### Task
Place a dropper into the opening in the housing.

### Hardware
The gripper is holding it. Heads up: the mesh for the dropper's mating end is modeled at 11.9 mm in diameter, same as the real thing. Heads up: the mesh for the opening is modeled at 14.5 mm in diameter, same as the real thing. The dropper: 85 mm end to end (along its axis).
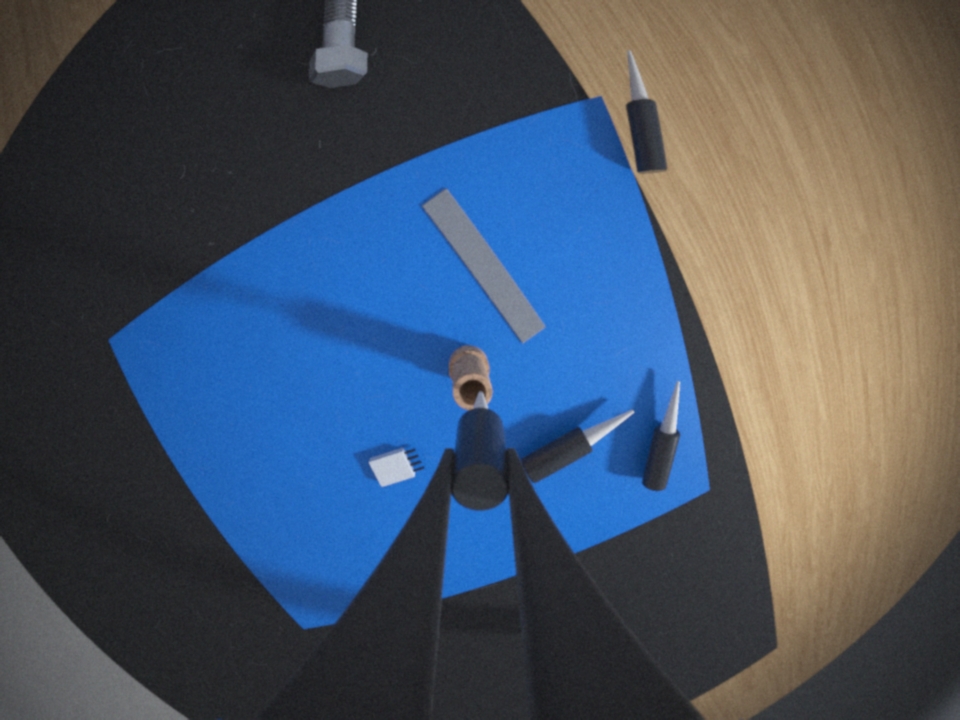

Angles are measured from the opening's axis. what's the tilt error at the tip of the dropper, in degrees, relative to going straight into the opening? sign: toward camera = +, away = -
+2°
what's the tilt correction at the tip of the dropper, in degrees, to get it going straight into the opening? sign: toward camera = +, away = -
-2°
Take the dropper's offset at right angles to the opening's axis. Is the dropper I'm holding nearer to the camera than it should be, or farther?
It's farther than it should be.
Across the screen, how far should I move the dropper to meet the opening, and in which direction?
4 mm to the left
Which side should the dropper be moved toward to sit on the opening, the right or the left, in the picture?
left
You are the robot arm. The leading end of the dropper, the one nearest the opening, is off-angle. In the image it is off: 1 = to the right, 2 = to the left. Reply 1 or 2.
1
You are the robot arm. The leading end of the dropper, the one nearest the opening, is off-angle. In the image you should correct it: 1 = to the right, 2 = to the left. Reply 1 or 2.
2
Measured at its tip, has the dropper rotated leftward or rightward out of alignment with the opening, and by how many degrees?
Rightward, 5°
